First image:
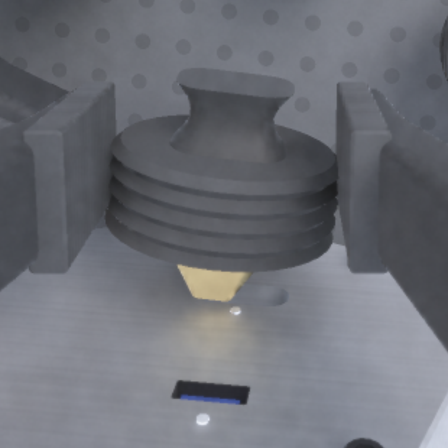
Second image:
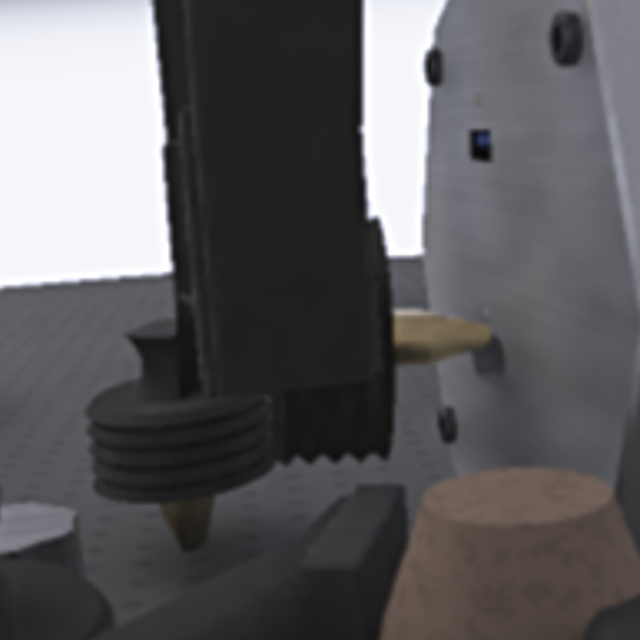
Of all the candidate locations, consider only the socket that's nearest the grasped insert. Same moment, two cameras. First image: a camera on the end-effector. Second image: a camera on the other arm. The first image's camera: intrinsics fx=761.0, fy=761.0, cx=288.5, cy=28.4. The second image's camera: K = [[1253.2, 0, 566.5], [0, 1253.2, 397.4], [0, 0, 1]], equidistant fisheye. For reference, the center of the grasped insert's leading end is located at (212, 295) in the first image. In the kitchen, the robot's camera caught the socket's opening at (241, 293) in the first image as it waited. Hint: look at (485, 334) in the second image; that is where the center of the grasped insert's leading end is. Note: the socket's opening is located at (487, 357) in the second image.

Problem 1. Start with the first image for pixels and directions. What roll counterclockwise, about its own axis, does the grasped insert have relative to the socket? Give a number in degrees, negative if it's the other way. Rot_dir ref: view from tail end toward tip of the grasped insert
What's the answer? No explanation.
+5
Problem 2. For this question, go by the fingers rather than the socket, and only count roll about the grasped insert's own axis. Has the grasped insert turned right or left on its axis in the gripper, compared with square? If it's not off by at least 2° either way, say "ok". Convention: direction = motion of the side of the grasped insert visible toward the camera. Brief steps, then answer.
Across its tip, its midline runs from (192, 293) to (231, 297)
Square in the fingers, that would run from (192, 293) to (231, 297)
So it's rolled about 0°
Final answer: ok
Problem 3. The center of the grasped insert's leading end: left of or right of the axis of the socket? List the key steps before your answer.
Tip at (212, 295), socket at (241, 293)
Gap along the axis ≈ 1.7 mm
Pushed straight in, it lands at (211, 303)
Its miss has a component of 28.9 px left
Scale that way ≈ 4.99 px/mm
Offset = 28.9 / 4.99 = 5.8 mm
Final answer: Left
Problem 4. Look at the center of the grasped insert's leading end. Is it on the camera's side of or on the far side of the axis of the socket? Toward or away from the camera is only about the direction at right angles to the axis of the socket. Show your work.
The first image: tip at (212, 295), socket at (241, 293)
The second image: tip at (485, 334), socket at (487, 357)
Let g be the gap along the axis, d the offset away from the first image's camera, and s the offset to the right in the first image
s ≈ -5.8 mm
In the first image it looks -0.4 mm out along the axis: 0.88 g + 0.48 d + 0.01 s = -0.4
In the second image it looks -3.5 mm across the axis (down is positive): 1.0 d - 0.04 s = -3.5
Solving: g = 1.6 mm, d = -3.7 mm
Final answer: Camera's side
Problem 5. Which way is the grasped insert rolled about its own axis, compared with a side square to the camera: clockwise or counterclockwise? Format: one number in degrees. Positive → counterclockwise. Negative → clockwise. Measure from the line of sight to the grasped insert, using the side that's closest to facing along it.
-2
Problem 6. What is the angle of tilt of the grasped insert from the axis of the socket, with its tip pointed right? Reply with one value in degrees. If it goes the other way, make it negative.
-5
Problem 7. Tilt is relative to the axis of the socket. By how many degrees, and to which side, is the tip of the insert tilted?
5° to the left
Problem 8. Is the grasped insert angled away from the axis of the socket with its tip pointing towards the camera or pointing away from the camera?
Away
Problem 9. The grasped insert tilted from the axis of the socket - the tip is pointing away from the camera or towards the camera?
Away
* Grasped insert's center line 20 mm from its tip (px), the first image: (222, 202)
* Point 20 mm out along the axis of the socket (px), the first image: (243, 200)
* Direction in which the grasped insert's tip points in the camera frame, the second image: [0.97, -0.04, 0.24]
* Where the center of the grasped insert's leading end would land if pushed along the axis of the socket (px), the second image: (496, 333)
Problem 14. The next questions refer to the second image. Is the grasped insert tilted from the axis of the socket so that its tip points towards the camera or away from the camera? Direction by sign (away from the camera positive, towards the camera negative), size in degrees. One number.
-5
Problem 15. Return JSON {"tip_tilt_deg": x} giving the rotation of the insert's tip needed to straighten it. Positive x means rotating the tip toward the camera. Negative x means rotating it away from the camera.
{"tip_tilt_deg": -5}
